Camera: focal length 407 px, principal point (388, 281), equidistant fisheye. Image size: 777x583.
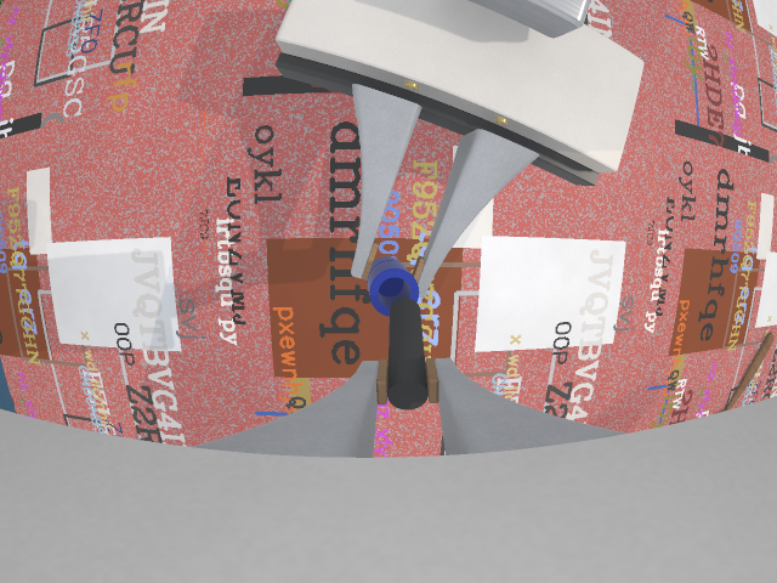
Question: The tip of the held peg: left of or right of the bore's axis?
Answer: Right

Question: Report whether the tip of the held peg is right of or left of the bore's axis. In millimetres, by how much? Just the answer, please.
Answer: Right, 2.7 mm

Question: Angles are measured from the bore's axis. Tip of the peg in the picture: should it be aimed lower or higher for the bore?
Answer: lower

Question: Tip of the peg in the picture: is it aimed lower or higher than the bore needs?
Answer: higher

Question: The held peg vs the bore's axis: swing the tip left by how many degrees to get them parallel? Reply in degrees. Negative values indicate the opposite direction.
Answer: +6

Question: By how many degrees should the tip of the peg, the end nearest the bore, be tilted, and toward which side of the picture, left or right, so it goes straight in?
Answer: 6° to the left

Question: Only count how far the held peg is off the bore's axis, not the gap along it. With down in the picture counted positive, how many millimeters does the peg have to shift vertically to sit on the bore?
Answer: -4.5 mm

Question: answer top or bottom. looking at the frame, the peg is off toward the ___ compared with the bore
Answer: bottom
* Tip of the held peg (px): (405, 311)
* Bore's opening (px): (394, 293)
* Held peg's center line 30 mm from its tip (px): (407, 371)
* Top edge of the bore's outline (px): (394, 277)
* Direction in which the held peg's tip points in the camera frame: [0.02, -0.46, 0.89]

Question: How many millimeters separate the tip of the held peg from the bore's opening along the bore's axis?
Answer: Unclear when looking along the axis: about 3 to 18 mm. A side view would settle it.
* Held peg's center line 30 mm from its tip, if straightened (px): (419, 340)
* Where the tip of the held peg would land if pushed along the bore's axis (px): (402, 305)
